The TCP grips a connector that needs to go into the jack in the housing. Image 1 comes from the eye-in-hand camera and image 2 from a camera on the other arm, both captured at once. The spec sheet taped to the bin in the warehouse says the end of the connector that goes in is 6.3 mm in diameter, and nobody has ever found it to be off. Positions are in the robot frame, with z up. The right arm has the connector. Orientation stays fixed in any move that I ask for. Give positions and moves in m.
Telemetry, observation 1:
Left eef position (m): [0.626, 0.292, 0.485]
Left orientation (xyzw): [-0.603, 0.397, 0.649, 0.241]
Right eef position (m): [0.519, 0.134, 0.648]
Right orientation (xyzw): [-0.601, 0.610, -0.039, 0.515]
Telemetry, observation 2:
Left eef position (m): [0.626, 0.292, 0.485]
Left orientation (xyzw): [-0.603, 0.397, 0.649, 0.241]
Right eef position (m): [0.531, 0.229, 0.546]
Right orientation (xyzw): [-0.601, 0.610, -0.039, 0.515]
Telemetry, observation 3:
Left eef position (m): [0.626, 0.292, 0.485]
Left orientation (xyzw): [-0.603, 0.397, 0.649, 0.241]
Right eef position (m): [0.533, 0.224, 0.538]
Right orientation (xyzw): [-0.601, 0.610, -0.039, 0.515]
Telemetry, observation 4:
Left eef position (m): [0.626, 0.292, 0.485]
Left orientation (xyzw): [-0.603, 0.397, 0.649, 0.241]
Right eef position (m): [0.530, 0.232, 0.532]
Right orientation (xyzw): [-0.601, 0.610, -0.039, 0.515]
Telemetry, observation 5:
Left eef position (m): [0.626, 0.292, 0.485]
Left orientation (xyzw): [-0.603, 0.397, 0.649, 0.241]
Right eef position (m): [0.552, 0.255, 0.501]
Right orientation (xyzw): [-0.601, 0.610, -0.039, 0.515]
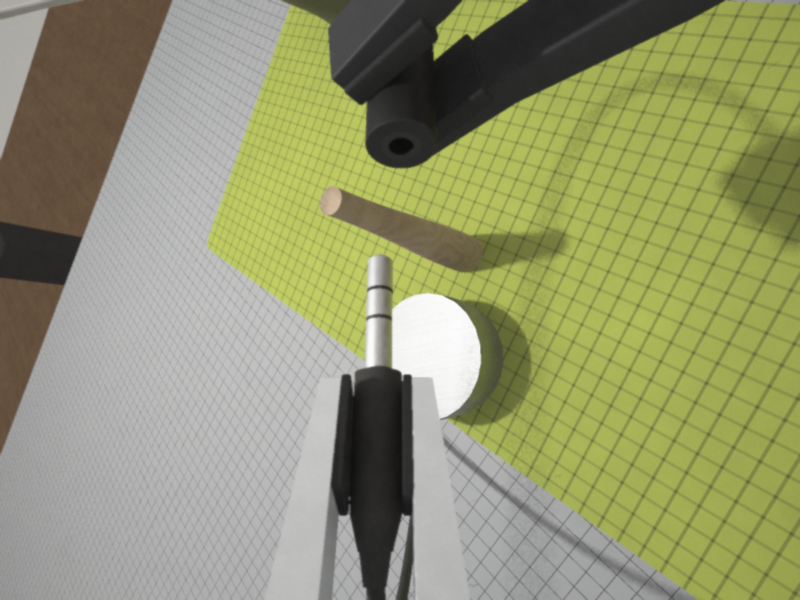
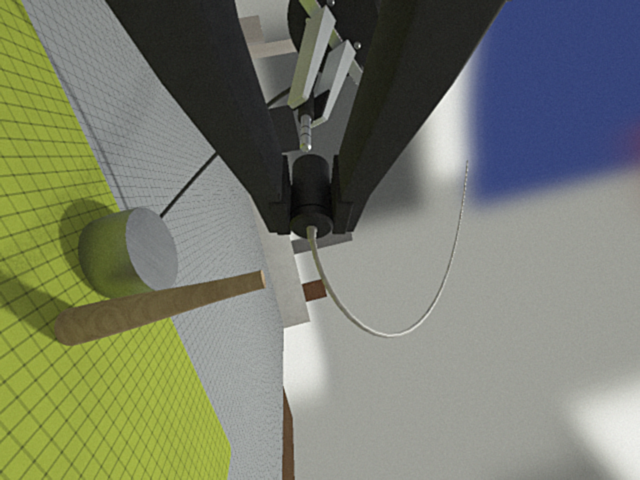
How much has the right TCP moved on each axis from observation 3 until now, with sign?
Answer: [0.019, 0.031, -0.037]
